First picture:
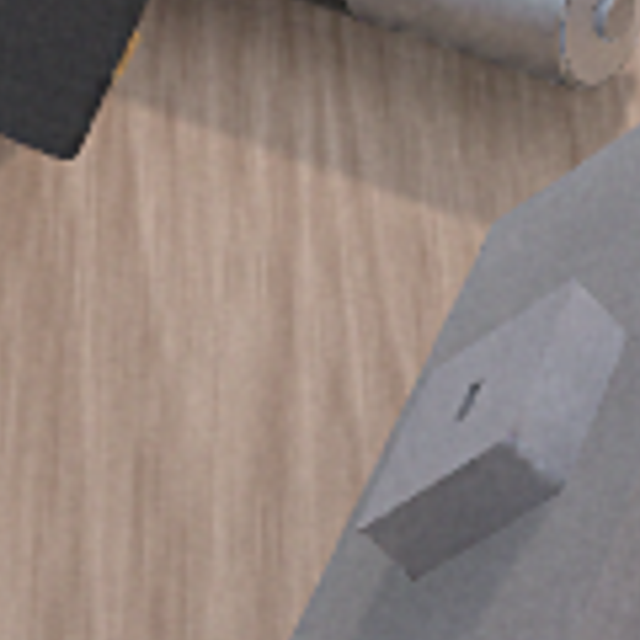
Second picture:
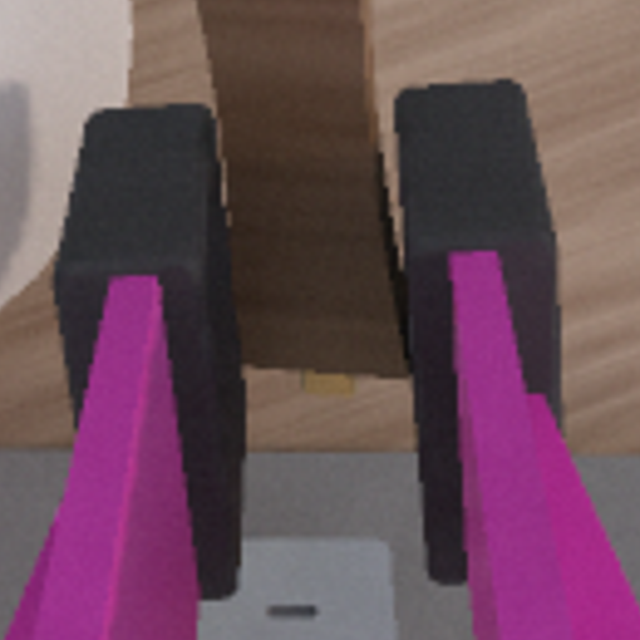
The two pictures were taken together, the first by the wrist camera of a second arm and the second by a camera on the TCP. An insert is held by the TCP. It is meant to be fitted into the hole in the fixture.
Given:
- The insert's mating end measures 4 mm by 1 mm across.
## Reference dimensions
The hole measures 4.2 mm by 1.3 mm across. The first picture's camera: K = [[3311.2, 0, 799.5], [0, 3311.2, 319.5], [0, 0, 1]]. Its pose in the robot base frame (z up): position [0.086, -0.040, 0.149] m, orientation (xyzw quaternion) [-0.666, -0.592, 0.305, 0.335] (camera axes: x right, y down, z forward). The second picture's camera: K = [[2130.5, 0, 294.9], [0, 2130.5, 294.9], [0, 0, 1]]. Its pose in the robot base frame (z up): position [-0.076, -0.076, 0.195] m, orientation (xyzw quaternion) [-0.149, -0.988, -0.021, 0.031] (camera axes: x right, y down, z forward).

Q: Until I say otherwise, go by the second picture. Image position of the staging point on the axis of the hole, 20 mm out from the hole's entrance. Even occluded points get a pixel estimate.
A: x=307, y=470
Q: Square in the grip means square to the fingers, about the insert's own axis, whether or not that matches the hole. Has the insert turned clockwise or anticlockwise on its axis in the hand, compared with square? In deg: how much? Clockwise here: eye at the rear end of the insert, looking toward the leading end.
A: 10 deg clockwise
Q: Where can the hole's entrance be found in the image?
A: x=291, y=611
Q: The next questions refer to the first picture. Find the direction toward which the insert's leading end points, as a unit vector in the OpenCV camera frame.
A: [0.66, 0.60, 0.45]
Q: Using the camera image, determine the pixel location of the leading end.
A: x=127, y=59
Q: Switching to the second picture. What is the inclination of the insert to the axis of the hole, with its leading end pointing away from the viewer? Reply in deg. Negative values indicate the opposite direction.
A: 2
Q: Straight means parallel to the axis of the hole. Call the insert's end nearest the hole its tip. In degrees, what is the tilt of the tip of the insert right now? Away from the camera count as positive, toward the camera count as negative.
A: +2°
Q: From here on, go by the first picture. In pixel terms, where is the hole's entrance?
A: x=467, y=402
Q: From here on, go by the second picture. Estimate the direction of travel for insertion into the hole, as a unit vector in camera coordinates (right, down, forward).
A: [-0.06, 0.63, 0.77]
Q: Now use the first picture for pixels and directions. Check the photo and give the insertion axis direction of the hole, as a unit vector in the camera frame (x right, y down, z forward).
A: [0.65, 0.68, 0.34]
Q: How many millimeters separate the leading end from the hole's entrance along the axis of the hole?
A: 29 mm
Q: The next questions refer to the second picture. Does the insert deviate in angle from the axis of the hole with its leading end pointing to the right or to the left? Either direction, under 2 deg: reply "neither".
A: right
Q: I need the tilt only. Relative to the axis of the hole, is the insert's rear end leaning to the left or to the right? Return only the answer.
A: left
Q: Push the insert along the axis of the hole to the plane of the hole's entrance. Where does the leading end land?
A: x=303, y=608
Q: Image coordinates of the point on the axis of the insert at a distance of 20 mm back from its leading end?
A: x=308, y=206
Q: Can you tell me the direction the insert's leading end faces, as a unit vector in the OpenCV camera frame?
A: [0.08, 0.61, 0.79]
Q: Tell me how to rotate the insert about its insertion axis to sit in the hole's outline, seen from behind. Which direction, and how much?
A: Counterclockwise, 11 degrees
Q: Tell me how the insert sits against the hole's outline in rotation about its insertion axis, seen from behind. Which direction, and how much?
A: Clockwise, 11 degrees
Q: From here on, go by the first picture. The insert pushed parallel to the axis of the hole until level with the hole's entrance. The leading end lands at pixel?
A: x=468, y=395
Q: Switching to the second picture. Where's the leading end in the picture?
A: x=329, y=390
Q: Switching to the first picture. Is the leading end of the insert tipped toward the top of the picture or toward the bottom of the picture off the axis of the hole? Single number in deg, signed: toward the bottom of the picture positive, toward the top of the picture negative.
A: -4
